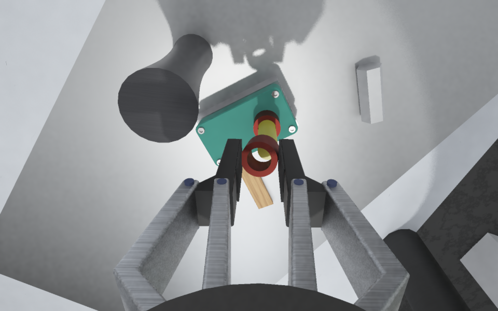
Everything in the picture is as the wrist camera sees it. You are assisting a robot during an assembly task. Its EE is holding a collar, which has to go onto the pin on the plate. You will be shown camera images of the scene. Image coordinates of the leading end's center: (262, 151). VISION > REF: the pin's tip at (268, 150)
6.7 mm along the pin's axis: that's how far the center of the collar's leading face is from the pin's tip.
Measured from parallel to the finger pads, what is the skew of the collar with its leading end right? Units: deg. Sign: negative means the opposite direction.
8

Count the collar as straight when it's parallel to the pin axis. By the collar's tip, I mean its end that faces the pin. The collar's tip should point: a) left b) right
a

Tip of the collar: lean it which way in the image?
Left

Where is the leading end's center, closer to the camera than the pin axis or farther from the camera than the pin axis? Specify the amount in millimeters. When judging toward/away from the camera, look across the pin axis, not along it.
2.2 mm closer

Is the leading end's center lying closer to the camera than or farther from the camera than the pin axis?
Closer
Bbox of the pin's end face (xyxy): [257, 140, 278, 159]
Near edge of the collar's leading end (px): (262, 134)
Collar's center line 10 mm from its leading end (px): (260, 155)
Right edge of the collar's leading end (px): (279, 151)
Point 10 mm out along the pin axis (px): (268, 155)
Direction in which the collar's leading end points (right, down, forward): [0.16, -0.30, 0.94]
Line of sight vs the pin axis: 22°
